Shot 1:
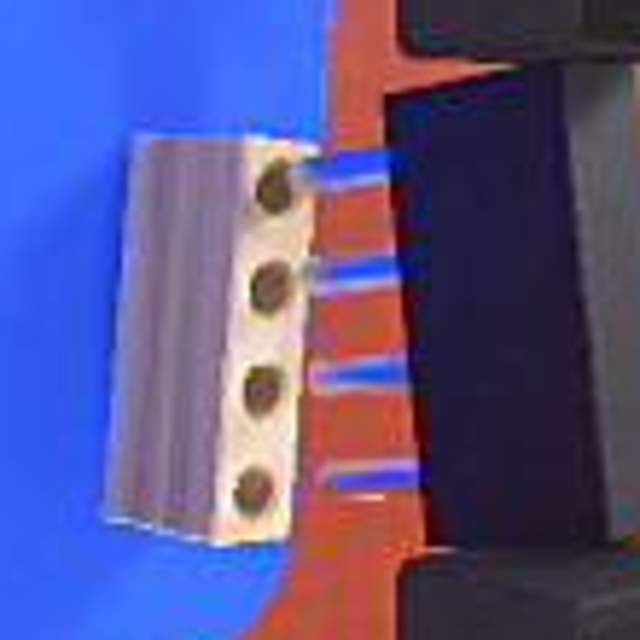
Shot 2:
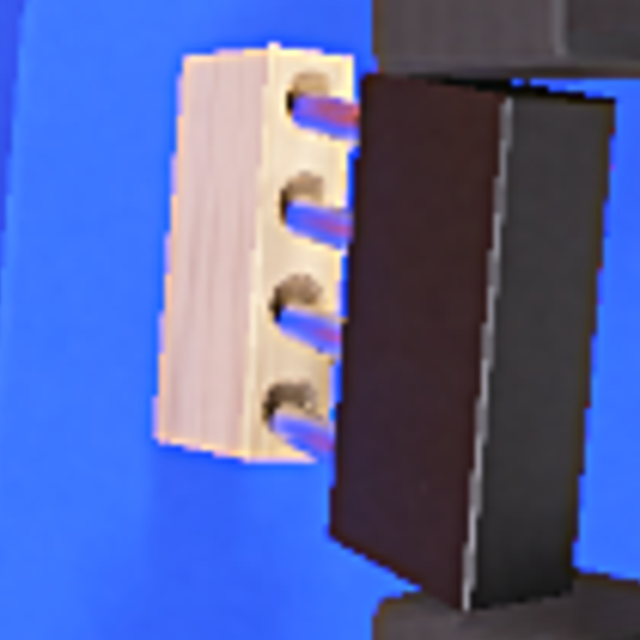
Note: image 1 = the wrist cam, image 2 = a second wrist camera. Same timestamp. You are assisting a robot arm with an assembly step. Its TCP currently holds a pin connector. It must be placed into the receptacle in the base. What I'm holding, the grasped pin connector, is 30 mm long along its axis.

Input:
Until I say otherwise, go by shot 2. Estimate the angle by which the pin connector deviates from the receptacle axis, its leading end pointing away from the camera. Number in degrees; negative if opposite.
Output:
1
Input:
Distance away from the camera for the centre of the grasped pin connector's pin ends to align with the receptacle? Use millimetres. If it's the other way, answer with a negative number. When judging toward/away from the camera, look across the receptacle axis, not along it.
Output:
2
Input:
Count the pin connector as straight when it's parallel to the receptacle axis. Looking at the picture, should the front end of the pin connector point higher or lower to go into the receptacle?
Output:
lower
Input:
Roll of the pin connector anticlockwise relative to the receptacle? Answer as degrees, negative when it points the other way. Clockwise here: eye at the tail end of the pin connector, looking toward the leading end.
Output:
5
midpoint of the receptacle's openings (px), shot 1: x=268, y=339
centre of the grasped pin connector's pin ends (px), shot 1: x=316, y=327
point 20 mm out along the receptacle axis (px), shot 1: x=453, y=360
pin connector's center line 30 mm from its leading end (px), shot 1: x=618, y=295
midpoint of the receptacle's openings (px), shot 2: x=301, y=254
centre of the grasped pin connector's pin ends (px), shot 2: x=299, y=269
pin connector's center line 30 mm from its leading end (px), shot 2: x=538, y=353
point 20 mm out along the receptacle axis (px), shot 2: x=452, y=262
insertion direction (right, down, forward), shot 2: [-0.61, 0.01, 0.79]
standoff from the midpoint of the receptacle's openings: 3 mm
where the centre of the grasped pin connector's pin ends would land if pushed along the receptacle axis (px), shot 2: x=277, y=268
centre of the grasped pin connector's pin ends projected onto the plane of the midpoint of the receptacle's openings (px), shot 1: x=289, y=324
